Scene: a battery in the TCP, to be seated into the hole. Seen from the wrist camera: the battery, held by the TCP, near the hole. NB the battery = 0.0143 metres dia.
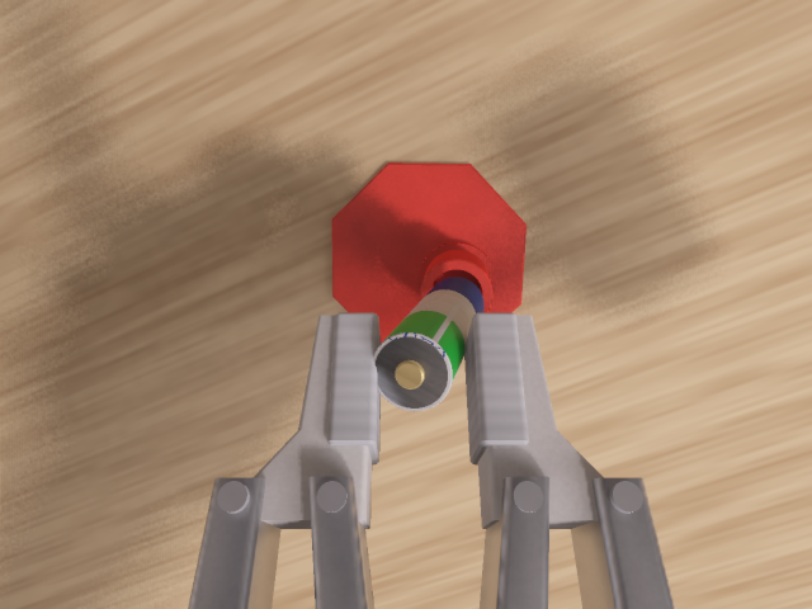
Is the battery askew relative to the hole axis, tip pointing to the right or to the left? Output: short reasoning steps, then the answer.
Tip at x=456, y=304
50 mm back along its center line: x=410, y=373
If it were straight, that would be at x=454, y=373
The difference has a component of 43.6 px to the left
At about 5.92 px/mm, that's 43.6 / 5.92 = 7.4 mm
Its back end leans asin(7.4 / 50) = 9° that way, so its tip points to the right
Answer: right
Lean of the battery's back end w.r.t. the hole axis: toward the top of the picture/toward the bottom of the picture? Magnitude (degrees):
0 degrees
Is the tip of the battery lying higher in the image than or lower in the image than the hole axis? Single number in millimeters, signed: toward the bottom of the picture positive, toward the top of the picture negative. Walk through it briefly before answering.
Tip at x=456, y=304, hole at x=456, y=295
Gap along the axis ≈ 15.4 mm
Pushed straight in, it lands at x=456, y=291
Its miss has a component of 4.2 px toward the top of the picture
Scale that way ≈ 3.47 px/mm
Offset = 4.2 / 3.47 = 1.2 mm
Answer: -1.2
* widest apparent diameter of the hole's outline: 53 px
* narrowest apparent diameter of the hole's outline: 51 px
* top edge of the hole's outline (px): x=456, y=269
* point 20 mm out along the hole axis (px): x=455, y=313
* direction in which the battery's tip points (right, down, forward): [0.24, -0.22, 0.94]
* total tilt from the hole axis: 8 degrees
